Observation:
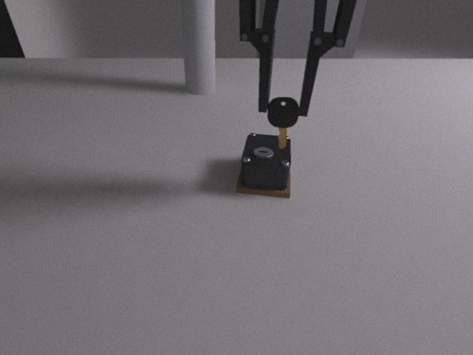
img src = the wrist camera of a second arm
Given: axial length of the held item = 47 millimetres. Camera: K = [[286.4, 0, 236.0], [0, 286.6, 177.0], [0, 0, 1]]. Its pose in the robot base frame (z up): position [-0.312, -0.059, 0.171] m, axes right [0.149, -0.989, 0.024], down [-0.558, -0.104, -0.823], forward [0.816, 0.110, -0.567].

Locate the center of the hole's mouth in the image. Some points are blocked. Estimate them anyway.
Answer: (263, 151)

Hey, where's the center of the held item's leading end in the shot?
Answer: (281, 148)

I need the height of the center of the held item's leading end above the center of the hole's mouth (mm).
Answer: 7.2

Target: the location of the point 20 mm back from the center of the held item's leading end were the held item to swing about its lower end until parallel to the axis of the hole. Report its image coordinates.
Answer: (283, 128)

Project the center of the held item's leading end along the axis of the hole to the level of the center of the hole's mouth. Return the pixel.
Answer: (280, 154)

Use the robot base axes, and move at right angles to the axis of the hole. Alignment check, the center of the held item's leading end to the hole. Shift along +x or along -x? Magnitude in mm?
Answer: 2.6 mm +x

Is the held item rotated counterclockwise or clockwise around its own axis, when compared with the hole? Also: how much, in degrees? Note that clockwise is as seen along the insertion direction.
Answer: Unclear from this view: somewhere between 35° clockwise and 18° counterclockwise. I'd look again from closer, or from another side.

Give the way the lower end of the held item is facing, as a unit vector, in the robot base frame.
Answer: [-0.03, -0.07, -1.00]

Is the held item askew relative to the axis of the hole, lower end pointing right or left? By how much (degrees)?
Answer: 4° right

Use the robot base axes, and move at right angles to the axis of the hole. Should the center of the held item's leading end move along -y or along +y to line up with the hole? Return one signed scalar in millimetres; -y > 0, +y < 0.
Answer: -16.4

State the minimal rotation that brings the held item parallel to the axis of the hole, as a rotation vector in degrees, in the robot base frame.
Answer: [4, -2, 0]

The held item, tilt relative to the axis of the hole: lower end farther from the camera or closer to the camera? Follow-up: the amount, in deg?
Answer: 2° closer
